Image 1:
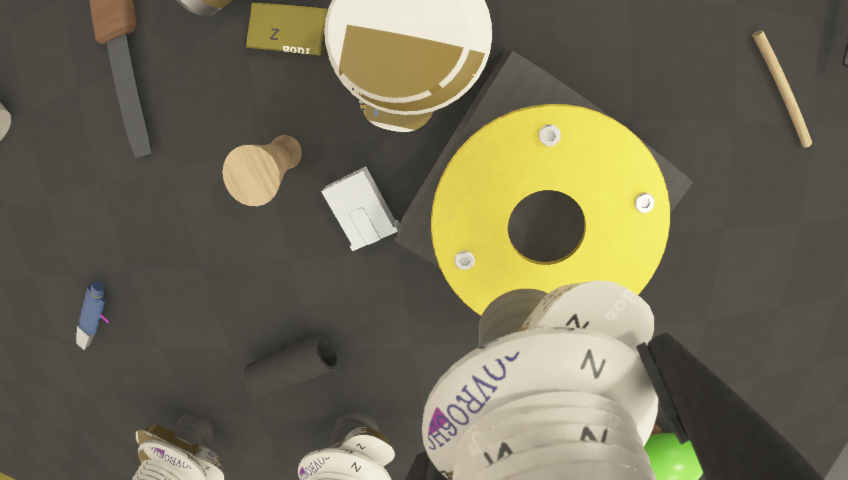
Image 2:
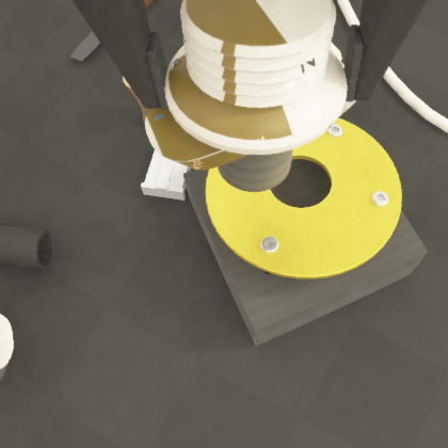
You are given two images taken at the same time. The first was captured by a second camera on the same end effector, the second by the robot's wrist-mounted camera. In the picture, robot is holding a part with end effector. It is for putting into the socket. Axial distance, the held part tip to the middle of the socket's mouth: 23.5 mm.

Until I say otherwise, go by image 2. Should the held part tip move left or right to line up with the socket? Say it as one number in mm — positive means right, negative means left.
15

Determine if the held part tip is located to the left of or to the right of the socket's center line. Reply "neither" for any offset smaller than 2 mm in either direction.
left

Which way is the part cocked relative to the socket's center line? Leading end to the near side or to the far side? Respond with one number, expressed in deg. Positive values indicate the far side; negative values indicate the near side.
1.4

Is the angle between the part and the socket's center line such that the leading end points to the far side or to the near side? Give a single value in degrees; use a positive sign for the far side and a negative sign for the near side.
1.4

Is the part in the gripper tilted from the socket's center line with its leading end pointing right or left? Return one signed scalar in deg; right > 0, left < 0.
-2.5

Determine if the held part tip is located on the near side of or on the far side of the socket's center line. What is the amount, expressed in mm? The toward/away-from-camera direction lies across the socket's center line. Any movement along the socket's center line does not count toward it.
10 mm to the near side
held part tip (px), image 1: (522, 326)
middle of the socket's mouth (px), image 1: (547, 228)
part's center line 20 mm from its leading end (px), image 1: (533, 379)
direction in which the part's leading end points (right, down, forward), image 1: [0.08, -0.38, 0.92]
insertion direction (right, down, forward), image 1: [0.13, -0.38, 0.92]
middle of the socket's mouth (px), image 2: (300, 180)
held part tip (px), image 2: (253, 162)
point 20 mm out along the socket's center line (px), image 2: (303, 144)
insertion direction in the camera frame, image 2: [-0.02, 0.41, 0.91]
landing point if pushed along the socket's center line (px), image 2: (256, 204)
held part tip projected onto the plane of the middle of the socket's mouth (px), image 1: (517, 281)

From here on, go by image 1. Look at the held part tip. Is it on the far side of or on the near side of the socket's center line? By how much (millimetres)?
14 mm to the far side
